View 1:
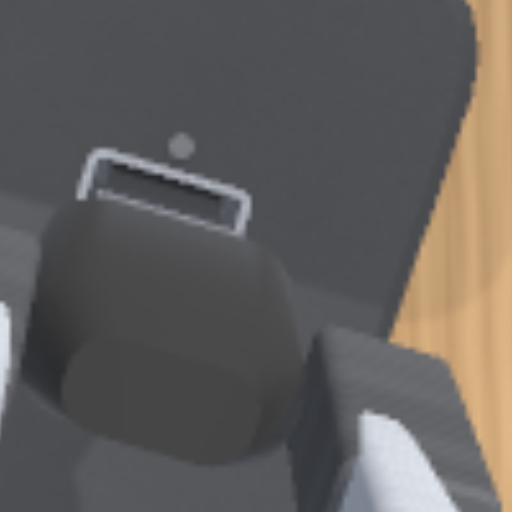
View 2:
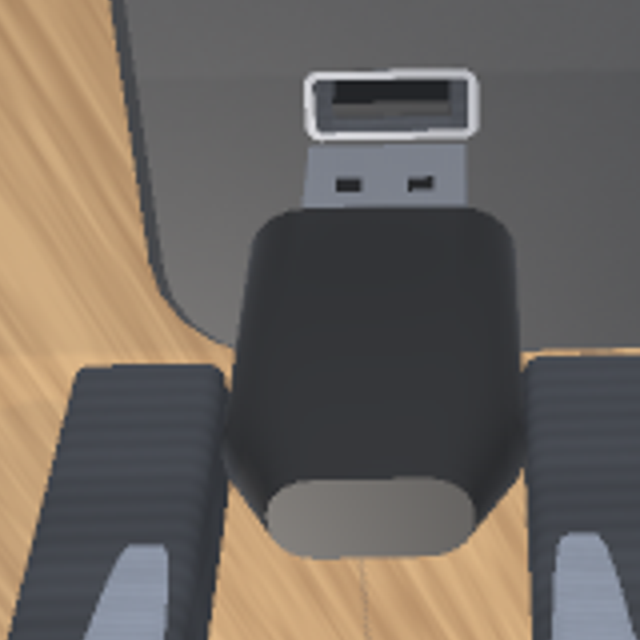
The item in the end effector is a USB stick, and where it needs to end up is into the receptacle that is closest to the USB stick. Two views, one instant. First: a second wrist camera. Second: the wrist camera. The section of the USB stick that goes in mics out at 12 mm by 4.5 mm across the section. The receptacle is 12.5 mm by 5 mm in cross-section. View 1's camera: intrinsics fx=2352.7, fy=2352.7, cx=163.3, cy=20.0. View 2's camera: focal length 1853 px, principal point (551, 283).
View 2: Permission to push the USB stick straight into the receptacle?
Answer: Yes. It's lined up and straight, so guide it straight in.
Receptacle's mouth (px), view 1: (162, 205)
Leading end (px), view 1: (161, 236)
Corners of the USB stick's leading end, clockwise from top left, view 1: (96, 187), (243, 232), (226, 285), (79, 241)
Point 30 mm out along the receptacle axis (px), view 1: (157, 313)
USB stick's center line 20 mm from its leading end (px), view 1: (161, 312)
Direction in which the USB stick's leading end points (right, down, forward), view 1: [0.00, -0.18, 0.98]
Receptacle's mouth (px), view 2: (391, 105)
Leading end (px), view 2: (388, 167)
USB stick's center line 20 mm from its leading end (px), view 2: (380, 328)
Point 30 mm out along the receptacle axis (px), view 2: (384, 334)
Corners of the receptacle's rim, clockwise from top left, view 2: (312, 80), (467, 77), (469, 129), (316, 133)
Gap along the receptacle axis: 9.4 mm
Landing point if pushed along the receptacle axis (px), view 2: (390, 104)
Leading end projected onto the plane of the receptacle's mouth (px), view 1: (162, 206)
